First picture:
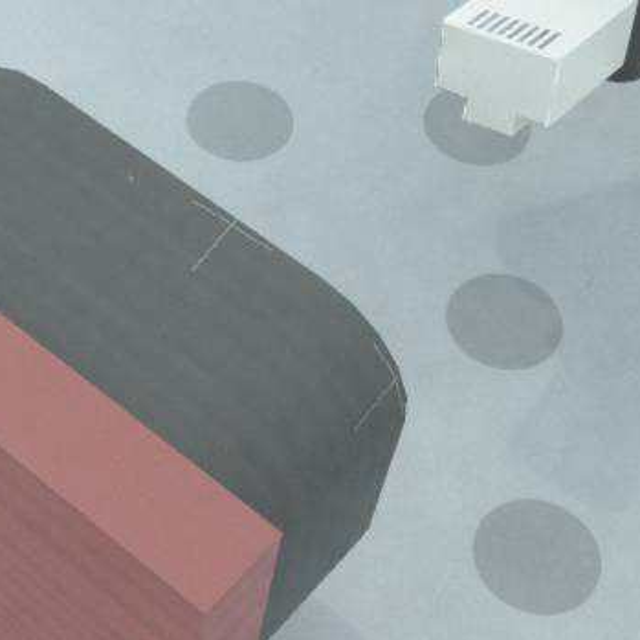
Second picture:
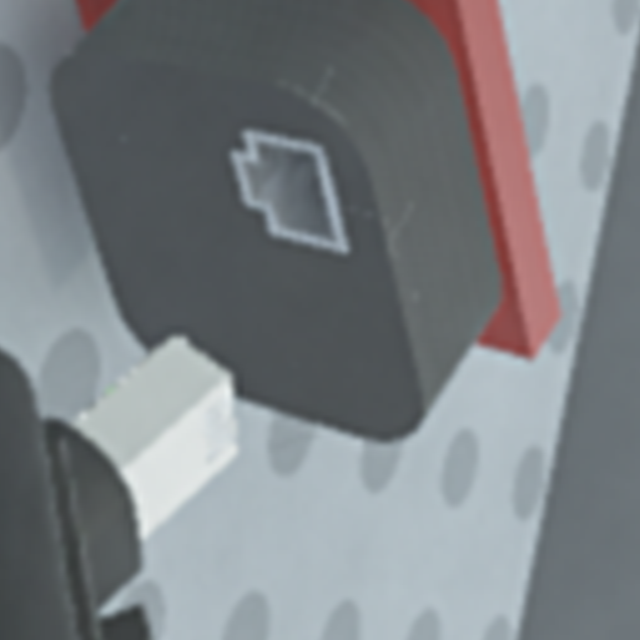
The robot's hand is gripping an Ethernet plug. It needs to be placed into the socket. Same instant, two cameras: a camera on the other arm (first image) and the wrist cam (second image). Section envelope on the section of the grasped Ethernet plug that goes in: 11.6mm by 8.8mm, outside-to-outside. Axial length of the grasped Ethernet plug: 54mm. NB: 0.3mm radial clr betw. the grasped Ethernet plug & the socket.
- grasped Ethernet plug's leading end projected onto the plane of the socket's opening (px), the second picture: (351, 201)

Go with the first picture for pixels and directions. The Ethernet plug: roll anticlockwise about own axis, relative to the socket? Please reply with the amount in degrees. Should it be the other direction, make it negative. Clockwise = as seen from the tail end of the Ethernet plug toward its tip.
-13

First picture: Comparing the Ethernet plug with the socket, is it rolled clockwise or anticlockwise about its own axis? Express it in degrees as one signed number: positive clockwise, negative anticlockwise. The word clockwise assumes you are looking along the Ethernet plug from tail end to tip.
13

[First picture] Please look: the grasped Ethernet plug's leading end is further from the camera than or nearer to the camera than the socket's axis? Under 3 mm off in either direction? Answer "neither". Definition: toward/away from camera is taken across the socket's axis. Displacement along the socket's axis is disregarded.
nearer

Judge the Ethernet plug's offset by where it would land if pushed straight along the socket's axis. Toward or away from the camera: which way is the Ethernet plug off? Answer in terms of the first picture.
Toward the camera
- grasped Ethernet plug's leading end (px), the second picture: (207, 393)

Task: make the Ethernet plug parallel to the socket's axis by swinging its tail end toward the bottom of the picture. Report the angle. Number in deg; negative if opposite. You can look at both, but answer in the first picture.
-4

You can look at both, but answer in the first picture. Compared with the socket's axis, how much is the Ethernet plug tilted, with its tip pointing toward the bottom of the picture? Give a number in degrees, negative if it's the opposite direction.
-4
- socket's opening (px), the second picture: (295, 190)
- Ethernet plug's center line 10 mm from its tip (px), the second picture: (133, 458)

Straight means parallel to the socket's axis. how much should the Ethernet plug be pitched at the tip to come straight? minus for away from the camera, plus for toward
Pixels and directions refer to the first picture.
-12°

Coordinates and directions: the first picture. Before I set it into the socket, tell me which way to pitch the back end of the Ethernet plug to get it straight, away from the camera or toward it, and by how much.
Toward the camera by 12°
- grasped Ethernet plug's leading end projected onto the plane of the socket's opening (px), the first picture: (283, 275)
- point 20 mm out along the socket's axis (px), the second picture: (199, 313)
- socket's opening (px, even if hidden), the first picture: (271, 319)
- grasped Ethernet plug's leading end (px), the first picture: (494, 73)
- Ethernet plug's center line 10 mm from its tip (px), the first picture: (549, 32)
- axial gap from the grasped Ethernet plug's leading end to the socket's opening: 29.6 mm
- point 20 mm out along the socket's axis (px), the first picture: (412, 182)
